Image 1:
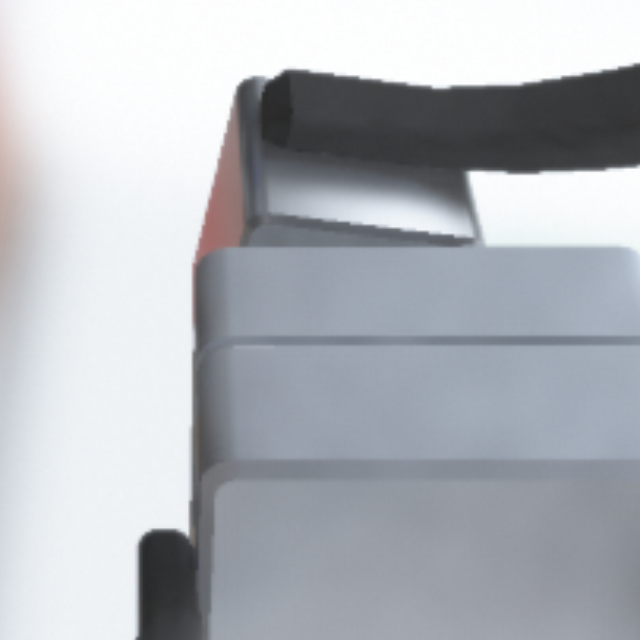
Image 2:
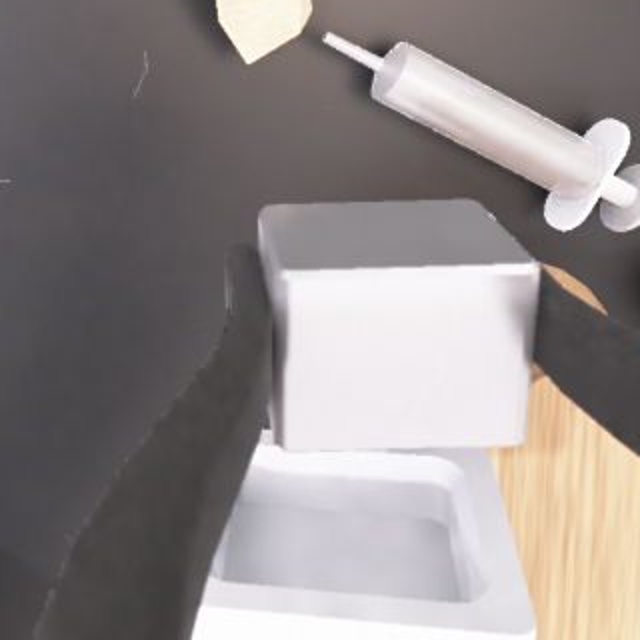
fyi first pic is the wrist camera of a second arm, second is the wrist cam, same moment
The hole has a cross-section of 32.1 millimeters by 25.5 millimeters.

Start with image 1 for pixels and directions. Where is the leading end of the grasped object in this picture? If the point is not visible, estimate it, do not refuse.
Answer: (333, 341)

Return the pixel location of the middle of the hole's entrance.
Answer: (391, 422)

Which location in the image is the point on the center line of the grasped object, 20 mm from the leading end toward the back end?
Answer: (318, 216)

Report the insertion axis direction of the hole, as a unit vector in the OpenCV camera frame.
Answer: [-0.02, 0.72, -0.69]

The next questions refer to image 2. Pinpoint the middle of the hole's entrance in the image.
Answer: (340, 513)

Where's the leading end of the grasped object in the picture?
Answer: (381, 399)

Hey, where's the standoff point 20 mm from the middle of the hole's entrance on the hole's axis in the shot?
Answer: (343, 383)

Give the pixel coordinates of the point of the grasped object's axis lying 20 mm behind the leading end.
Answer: (386, 261)

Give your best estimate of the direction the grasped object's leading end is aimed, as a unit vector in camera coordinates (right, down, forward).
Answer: [0.03, 0.96, 0.28]

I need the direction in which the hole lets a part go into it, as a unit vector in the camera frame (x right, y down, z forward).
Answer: [0.03, 0.96, 0.28]

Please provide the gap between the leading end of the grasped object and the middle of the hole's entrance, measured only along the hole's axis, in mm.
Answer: 15.7 mm

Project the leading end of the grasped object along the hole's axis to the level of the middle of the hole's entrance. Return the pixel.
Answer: (377, 499)

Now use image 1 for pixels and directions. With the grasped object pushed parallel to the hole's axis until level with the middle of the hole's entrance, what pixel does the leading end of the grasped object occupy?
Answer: (347, 457)

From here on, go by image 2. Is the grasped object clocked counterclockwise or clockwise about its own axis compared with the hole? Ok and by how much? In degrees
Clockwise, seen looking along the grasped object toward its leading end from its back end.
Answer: counterclockwise, 9 degrees

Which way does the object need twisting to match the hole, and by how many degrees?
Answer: Clockwise, 9°

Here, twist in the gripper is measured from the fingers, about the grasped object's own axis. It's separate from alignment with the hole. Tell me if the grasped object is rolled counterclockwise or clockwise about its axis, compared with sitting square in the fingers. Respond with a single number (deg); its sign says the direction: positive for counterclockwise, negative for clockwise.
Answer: 0

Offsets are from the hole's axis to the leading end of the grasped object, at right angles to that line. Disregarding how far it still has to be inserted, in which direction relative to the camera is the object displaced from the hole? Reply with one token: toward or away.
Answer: away

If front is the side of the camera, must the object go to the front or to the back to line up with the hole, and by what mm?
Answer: To the front, 4.0 mm.

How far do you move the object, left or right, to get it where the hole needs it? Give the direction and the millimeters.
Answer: 5.0 mm left

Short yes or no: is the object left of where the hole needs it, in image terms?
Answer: No
